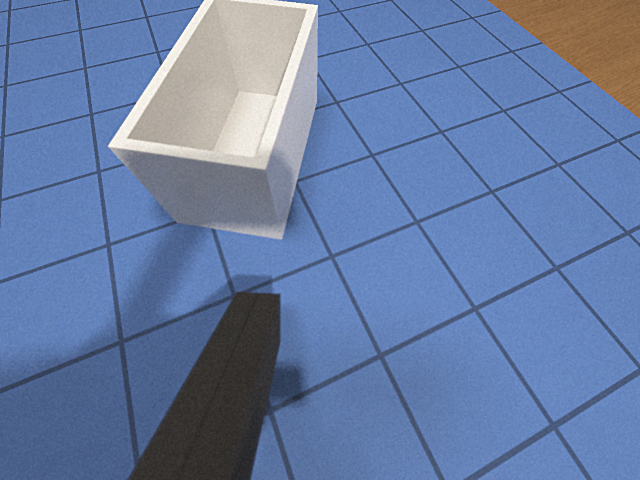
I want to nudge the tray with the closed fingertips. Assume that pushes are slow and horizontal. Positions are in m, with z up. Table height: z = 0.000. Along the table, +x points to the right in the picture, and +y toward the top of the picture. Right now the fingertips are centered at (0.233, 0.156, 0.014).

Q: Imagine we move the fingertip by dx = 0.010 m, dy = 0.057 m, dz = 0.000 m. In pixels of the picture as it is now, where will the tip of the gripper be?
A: (295, 184)

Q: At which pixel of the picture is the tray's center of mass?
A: (247, 123)

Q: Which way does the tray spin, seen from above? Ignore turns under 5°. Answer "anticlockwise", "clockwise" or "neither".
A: anticlockwise

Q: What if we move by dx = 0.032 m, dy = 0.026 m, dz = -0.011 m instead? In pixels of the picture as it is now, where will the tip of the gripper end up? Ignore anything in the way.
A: (343, 259)
